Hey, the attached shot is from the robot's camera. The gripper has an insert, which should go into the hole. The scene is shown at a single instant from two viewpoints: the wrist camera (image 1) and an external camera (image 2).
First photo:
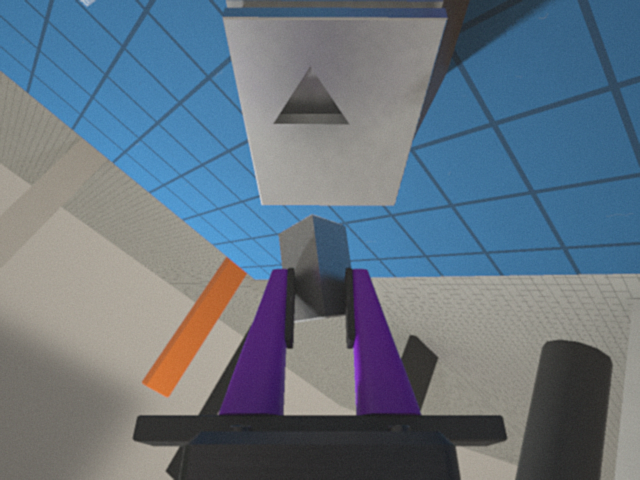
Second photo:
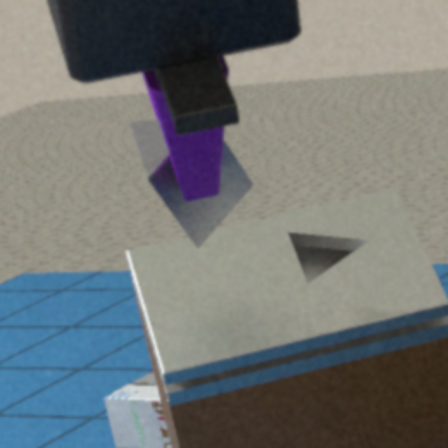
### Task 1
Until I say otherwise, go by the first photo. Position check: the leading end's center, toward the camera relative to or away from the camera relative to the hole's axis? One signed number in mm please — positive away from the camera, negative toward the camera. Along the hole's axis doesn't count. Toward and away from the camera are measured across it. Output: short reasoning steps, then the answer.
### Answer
The first photo: leading end at [312, 224], hole at [311, 106]
The second photo: leading end at [210, 209], hole at [321, 251]
Let g be the gap along the axis, d the offset away from the first photo's camera, and s the offset to the right in the first photo
s ≈ 0.8 mm
In the first photo it looks 37.6 mm out along the axis: 0.67 g + 0.75 d = 37.6
In the second photo it looks -28.6 mm across the axis (right is positive): -0.99 d + 0.13 s = -28.6
Solving: g = 23.7 mm, d = 29.0 mm
So: +29.0
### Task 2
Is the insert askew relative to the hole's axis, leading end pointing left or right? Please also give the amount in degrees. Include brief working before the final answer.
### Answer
Leading end at [312, 224]
30 mm back along its center line: [323, 313]
If it were straight, that would be at [311, 308]
The difference has a component of 12.9 px right
At about 3.21 px/mm, that's 12.9 / 3.21 = 4.0 mm
Its rear end leans asin(4.0 / 30) = 8° that way, so its leading end points left
So: left, 8 degrees
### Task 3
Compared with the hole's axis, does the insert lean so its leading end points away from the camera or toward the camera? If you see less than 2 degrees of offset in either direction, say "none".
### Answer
toward
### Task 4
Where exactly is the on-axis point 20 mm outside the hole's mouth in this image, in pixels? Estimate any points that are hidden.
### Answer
[310, 156]
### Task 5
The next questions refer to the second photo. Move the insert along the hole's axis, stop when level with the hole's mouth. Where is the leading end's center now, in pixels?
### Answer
[222, 276]
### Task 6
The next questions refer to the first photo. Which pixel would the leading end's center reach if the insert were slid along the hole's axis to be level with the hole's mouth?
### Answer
[312, 168]
